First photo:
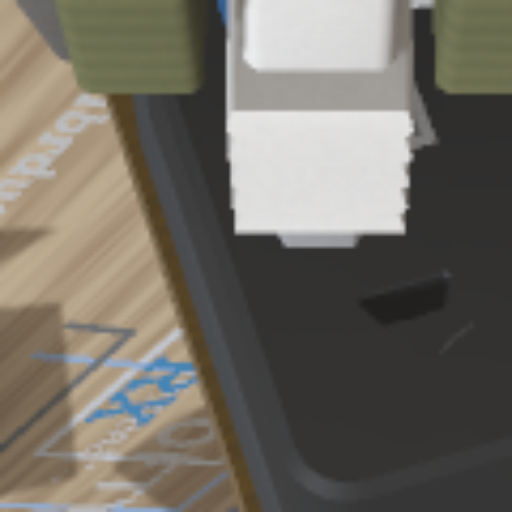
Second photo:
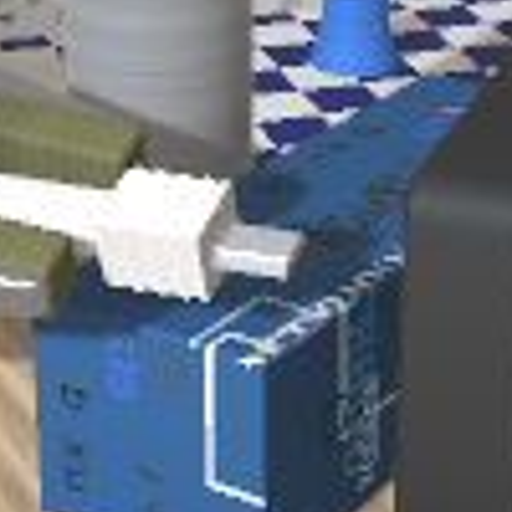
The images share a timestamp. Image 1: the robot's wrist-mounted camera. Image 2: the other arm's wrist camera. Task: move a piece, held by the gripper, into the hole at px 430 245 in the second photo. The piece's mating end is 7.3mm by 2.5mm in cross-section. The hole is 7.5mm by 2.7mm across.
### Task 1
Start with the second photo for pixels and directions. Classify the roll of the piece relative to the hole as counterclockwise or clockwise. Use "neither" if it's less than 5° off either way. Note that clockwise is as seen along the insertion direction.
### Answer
clockwise
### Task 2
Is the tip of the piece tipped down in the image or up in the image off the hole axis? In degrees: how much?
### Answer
0°
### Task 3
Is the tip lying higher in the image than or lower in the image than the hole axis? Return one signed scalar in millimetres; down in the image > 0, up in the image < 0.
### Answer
3
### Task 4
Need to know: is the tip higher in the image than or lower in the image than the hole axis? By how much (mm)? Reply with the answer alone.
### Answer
lower, 3 mm
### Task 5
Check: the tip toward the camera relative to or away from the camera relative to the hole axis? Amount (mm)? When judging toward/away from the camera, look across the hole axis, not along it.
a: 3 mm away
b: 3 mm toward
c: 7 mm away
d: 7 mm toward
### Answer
d
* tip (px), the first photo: [320, 233]
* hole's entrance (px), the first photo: [408, 300]
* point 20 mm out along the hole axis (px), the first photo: [420, 172]
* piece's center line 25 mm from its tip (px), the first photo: [320, 33]
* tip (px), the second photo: [295, 253]
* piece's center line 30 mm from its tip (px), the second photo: [74, 218]
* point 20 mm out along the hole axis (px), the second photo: [283, 223]
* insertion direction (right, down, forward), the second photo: [0.98, 0.13, -0.15]
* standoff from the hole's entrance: 15 mm
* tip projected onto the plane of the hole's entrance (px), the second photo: [412, 271]
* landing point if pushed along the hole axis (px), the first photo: [320, 325]
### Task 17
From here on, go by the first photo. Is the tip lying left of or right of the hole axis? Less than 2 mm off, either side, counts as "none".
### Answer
left
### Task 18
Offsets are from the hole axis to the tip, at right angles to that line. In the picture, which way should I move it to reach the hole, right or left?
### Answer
right
